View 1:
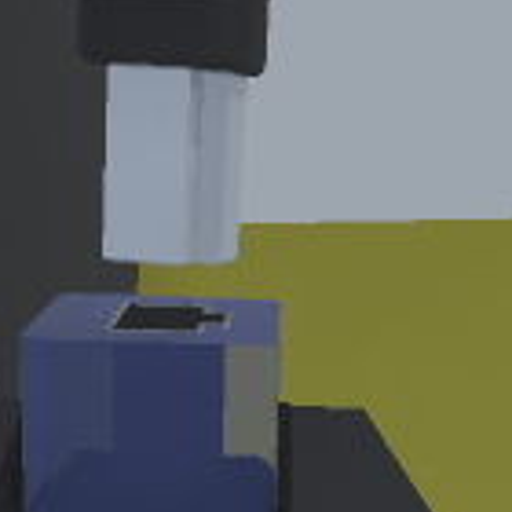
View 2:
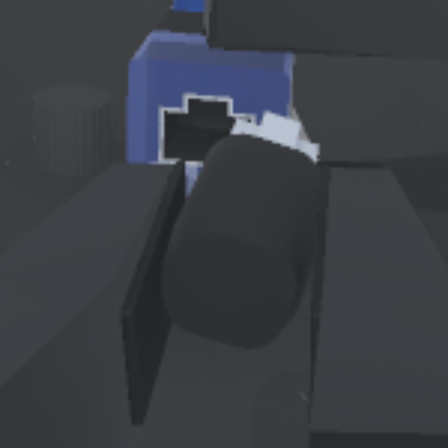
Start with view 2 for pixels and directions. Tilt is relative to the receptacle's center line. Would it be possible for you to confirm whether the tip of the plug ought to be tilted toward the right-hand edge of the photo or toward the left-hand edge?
It ought to be tilted toward the left-hand edge.

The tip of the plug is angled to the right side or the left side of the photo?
It is angled to the right side.

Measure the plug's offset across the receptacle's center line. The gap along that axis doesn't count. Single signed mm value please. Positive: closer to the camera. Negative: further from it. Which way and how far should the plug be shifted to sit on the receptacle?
-2.8

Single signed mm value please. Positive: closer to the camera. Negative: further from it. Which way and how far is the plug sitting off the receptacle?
2.8

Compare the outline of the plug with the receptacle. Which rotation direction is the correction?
Counterclockwise

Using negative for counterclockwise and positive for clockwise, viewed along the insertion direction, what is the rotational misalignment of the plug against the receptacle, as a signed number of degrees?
+13°

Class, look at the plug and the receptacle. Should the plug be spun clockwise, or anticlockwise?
anticlockwise

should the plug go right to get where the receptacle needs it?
no

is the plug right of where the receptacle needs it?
yes

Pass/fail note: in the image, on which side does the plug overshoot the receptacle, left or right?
Right
